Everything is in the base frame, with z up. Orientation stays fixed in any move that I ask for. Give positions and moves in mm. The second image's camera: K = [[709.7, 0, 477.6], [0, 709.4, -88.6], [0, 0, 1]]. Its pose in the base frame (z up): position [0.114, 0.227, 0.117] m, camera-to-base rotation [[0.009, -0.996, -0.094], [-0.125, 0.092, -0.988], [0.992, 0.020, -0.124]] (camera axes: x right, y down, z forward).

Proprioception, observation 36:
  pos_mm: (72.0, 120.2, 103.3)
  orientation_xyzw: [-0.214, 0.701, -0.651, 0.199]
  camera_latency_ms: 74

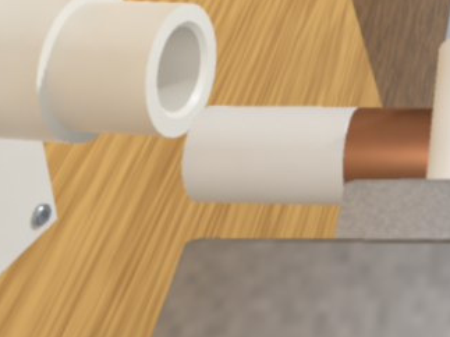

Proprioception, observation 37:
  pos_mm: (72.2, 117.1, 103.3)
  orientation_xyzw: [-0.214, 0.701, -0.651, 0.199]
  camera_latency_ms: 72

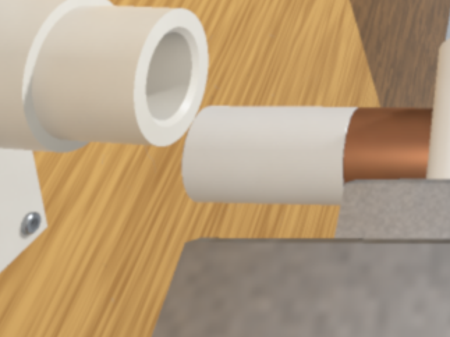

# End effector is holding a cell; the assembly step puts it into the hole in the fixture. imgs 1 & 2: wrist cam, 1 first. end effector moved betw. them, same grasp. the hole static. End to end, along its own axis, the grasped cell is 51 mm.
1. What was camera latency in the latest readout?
72 ms
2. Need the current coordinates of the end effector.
(72.2, 117.1, 103.3)
